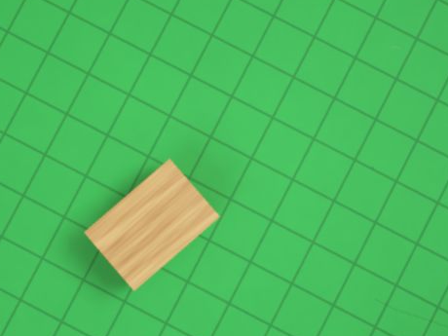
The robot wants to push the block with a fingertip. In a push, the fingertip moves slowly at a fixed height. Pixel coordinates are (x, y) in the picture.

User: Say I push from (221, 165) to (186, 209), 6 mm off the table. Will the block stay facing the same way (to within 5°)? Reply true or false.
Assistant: false
